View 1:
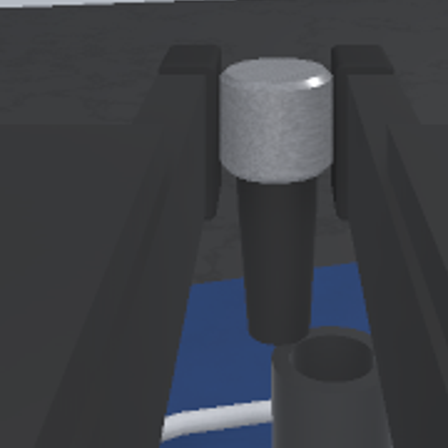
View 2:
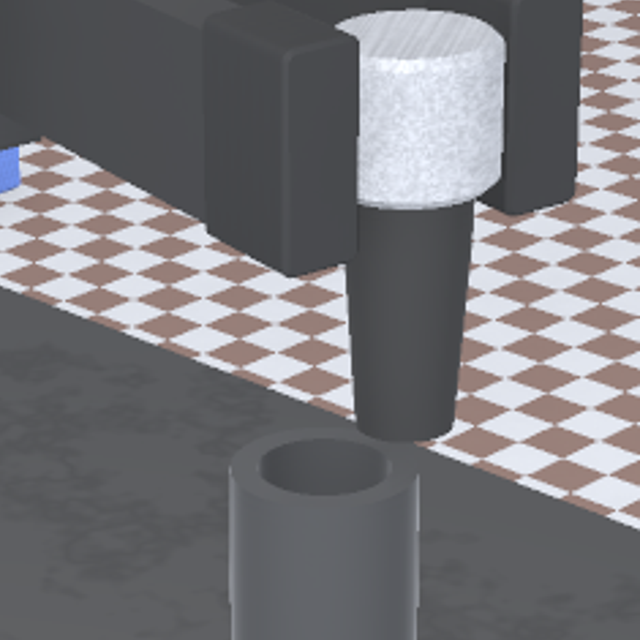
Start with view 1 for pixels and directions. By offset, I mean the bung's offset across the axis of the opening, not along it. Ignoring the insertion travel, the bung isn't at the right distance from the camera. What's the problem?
It's too far from the camera.
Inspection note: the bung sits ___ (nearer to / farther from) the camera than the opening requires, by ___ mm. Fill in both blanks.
Farther from, 1.9 mm
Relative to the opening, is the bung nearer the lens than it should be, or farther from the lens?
Farther
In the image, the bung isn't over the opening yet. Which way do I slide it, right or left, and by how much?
Right, 8.4 mm
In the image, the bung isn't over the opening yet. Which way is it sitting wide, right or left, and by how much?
Left, 8.4 mm
